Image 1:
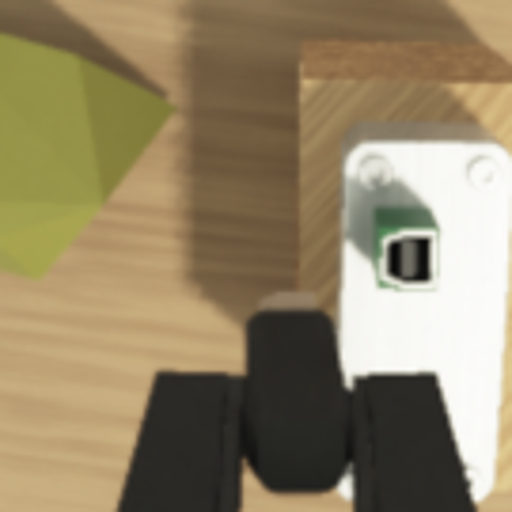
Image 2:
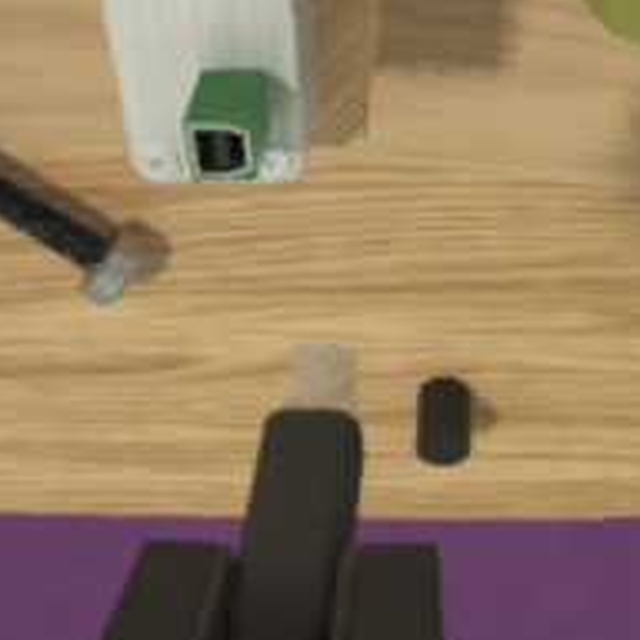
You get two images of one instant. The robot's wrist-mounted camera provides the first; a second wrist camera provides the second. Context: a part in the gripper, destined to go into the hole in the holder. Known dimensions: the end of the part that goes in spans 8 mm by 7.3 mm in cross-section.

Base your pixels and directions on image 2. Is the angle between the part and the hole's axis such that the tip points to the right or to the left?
right
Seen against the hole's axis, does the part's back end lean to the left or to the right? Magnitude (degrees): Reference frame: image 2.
left, 2.1 degrees
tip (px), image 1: (286, 319)
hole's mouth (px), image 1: (408, 259)
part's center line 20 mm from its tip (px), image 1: (292, 370)
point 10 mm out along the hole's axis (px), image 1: (414, 276)
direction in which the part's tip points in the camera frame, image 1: [-0.04, -0.14, 0.99]
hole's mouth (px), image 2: (220, 151)
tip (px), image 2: (328, 363)
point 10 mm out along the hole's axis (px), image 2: (209, 191)
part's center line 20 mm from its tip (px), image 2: (306, 490)
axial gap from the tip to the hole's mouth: 41.9 mm
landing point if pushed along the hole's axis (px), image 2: (353, 165)
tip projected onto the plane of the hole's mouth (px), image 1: (288, 240)
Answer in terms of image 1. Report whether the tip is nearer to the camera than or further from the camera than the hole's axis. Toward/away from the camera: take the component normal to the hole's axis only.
nearer
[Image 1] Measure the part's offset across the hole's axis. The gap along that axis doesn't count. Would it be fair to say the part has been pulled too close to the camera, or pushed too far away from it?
pulled
